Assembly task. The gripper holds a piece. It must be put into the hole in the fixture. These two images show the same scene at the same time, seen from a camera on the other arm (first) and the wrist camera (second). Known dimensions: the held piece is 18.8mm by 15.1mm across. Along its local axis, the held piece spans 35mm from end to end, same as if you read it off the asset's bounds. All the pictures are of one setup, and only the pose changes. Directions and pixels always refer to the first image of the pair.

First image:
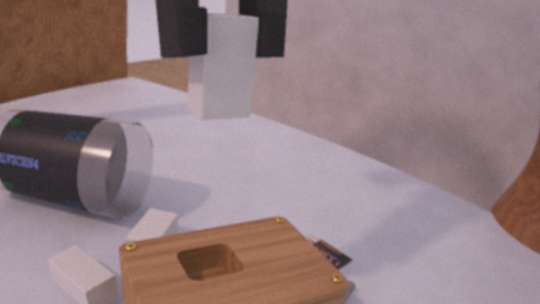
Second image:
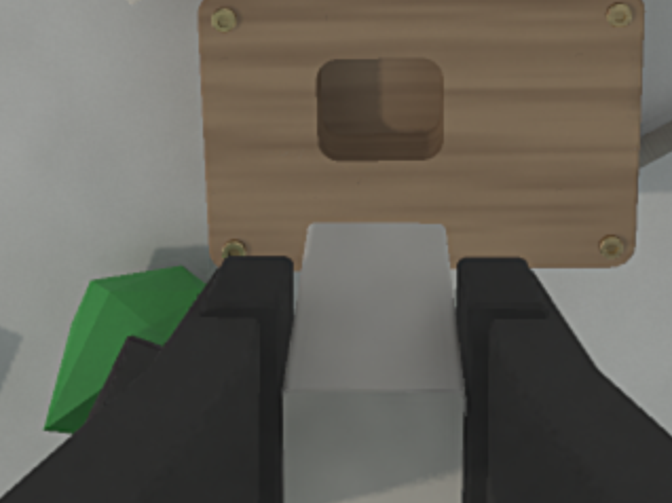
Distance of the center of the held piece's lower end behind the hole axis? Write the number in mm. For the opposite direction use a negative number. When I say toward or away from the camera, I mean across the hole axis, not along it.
+1.9
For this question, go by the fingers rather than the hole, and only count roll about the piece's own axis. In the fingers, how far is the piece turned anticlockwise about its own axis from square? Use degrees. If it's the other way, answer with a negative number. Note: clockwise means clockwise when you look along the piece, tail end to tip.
0
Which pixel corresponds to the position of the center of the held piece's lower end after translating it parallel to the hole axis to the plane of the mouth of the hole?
[207, 258]

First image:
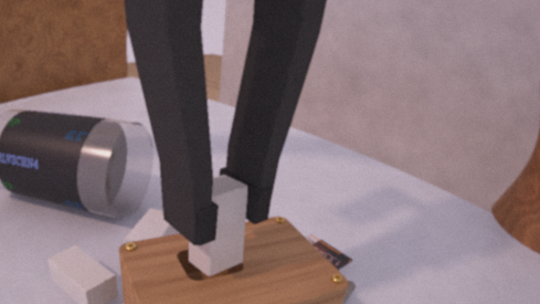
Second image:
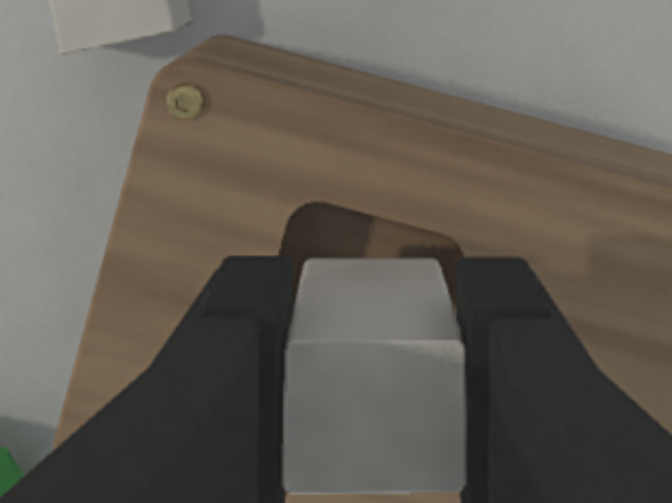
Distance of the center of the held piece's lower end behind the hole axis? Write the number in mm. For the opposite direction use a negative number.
-1.1
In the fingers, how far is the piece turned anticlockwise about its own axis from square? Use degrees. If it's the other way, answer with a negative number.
0
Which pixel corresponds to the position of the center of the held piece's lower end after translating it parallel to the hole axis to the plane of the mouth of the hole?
[215, 263]

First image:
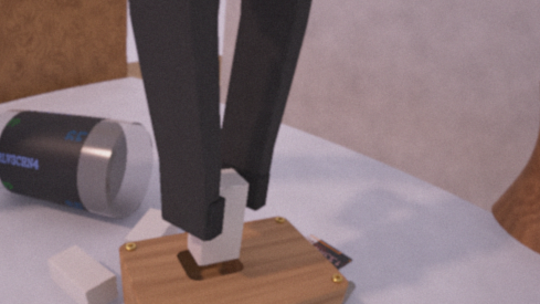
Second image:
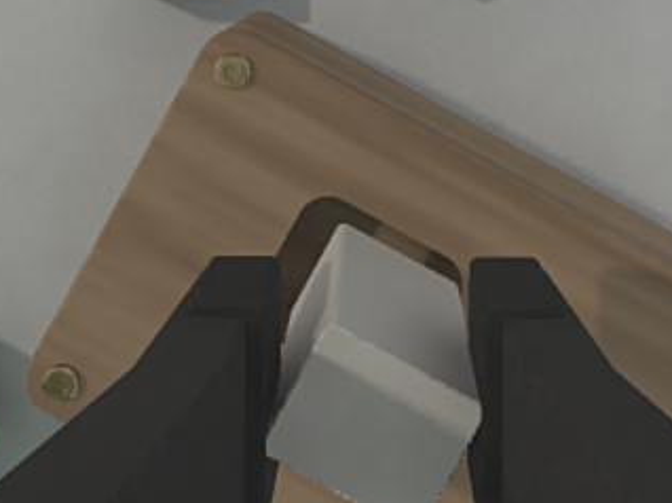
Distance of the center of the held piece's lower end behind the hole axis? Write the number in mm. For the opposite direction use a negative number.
+2.3
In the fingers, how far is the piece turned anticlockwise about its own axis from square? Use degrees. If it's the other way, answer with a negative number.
-28
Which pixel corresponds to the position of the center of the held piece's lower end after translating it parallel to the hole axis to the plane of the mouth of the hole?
[212, 258]

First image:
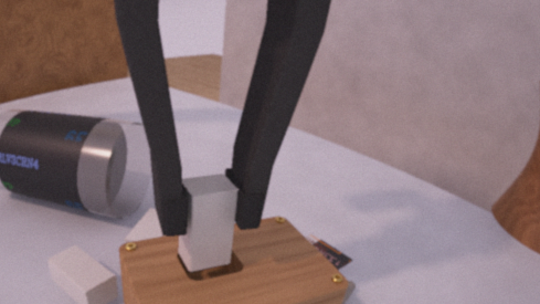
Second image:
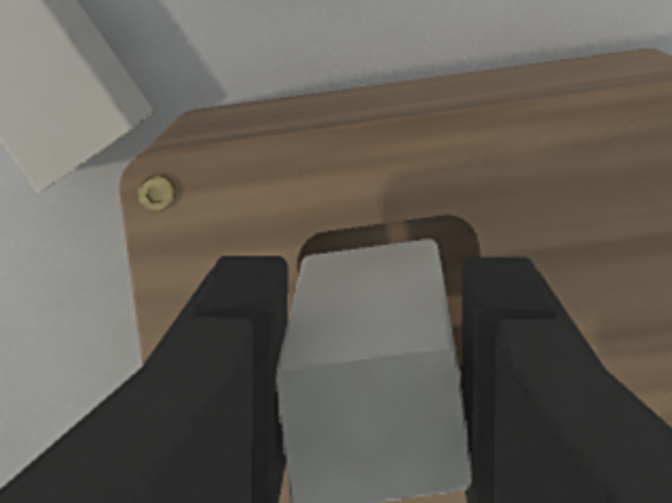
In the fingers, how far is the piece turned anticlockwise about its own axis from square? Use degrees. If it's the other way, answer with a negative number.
+8
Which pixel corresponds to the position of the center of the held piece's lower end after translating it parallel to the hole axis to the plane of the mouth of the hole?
[203, 260]
